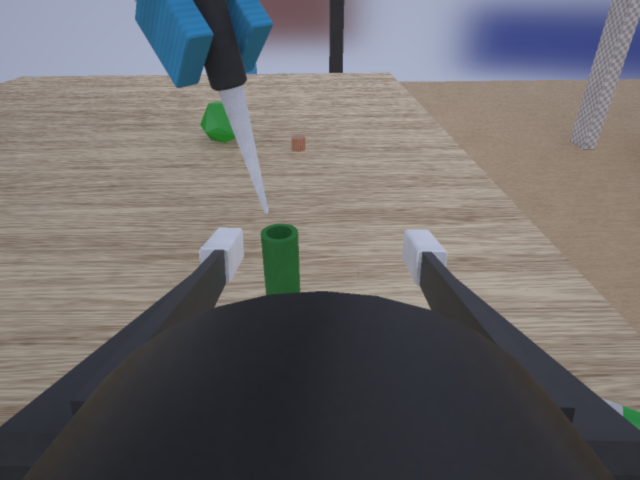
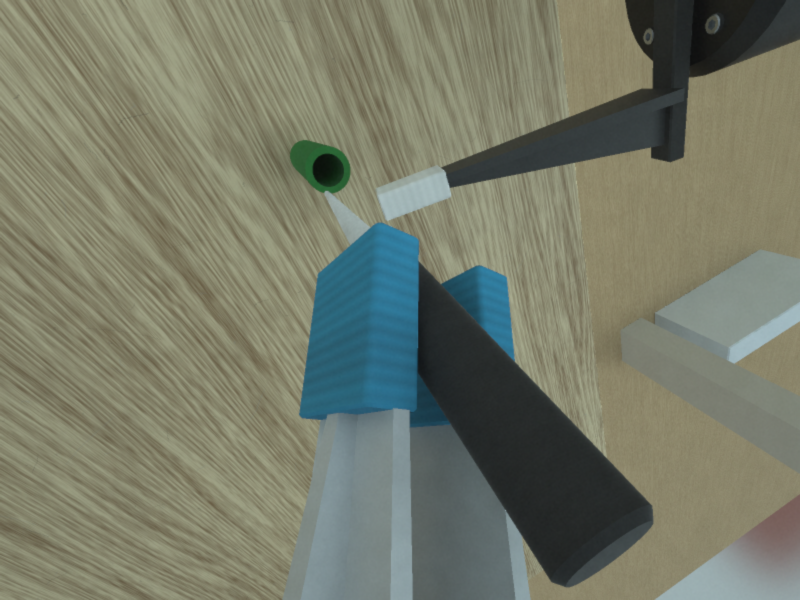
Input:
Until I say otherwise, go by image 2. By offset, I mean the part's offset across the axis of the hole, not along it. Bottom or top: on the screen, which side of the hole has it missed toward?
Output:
bottom
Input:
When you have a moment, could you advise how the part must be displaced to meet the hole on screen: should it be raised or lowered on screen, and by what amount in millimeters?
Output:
Raised, 6.5 mm
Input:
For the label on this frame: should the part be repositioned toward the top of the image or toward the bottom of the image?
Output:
Top
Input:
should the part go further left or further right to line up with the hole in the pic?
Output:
further right
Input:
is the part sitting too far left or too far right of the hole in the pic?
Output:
too far left
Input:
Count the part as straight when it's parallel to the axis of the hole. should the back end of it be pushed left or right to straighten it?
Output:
left
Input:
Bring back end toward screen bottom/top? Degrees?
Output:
Toward screen top, 9.7°
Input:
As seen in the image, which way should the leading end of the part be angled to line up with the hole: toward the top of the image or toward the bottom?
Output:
bottom
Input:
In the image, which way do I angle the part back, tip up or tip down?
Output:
Tip down
